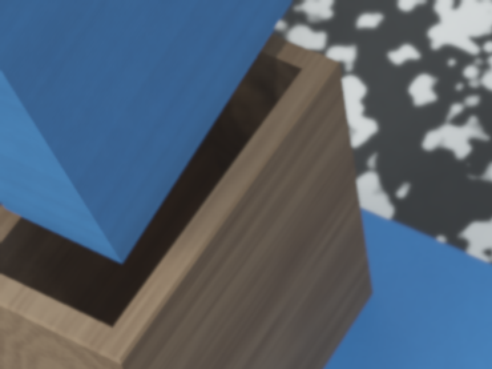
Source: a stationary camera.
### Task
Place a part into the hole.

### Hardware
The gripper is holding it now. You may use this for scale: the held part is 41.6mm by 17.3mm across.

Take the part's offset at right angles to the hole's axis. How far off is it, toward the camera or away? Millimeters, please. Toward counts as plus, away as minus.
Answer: -6 mm
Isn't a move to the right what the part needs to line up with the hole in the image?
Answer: No
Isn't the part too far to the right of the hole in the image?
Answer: Yes
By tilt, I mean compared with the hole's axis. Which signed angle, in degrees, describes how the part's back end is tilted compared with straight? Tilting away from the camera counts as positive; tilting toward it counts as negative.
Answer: -5°
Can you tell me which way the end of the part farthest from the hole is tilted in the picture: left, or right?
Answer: Left
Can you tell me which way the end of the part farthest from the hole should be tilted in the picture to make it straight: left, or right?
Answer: Right
